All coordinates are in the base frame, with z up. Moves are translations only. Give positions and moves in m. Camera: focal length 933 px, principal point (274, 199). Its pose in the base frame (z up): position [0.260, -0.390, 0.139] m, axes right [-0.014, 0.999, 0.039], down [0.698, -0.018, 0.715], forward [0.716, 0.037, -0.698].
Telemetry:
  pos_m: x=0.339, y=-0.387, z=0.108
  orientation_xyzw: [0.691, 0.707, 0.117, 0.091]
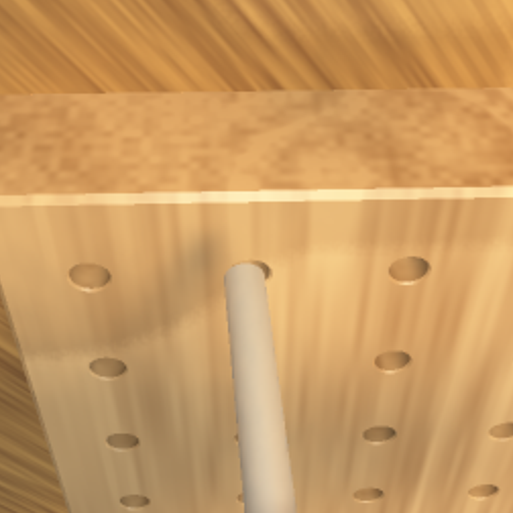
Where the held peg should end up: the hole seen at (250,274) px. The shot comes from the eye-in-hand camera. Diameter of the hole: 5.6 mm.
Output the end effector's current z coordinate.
0.108 m

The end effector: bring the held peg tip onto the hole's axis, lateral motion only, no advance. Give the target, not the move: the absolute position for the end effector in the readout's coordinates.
x=0.358, y=-0.386, z=0.108

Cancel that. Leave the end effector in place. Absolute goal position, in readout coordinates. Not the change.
x=0.339, y=-0.387, z=0.108
